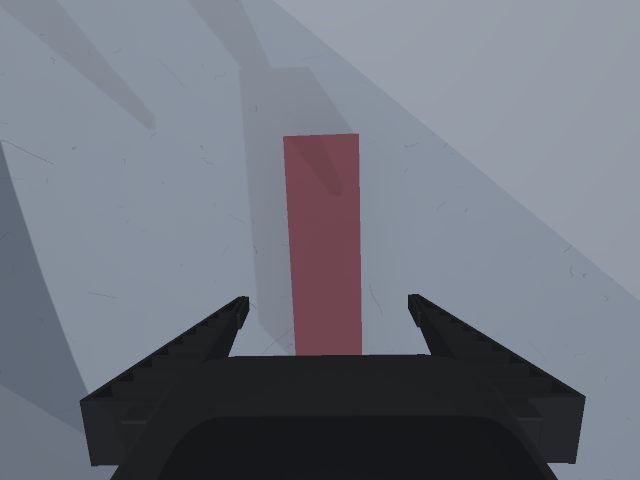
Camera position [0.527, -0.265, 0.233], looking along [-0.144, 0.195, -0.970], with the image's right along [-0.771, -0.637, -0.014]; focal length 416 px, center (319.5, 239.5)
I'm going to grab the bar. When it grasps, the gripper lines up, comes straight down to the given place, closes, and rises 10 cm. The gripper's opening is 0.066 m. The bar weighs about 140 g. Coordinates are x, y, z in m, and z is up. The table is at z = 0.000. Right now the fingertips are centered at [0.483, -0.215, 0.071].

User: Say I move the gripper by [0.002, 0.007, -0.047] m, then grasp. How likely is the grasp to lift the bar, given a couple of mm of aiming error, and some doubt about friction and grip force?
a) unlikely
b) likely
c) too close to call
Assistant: b

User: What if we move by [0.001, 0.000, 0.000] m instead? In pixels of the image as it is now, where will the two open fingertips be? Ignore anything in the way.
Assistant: [248, 302] and [406, 300]

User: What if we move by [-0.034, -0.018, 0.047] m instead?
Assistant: [343, 383] and [557, 382]
